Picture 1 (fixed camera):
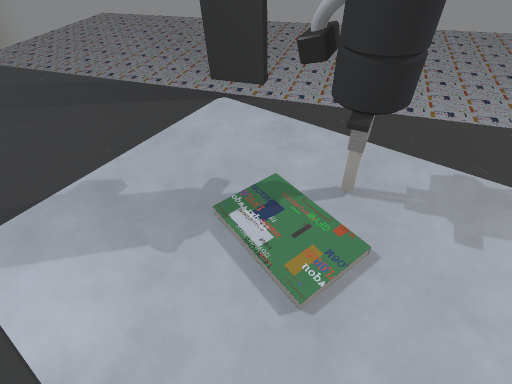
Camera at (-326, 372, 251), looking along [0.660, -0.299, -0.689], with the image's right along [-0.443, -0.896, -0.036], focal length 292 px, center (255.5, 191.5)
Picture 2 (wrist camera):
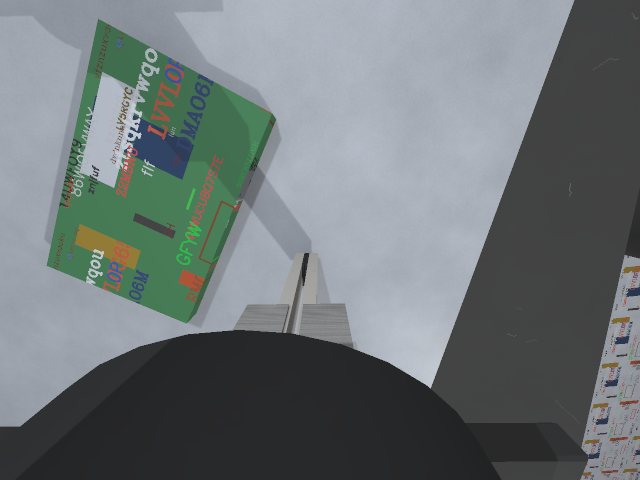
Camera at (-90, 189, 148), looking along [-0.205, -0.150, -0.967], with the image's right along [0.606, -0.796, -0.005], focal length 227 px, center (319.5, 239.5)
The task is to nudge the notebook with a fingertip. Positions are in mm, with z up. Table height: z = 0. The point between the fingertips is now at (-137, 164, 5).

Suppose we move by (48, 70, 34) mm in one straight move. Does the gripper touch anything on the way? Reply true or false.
false

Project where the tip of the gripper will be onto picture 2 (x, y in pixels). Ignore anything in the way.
(238, 114)
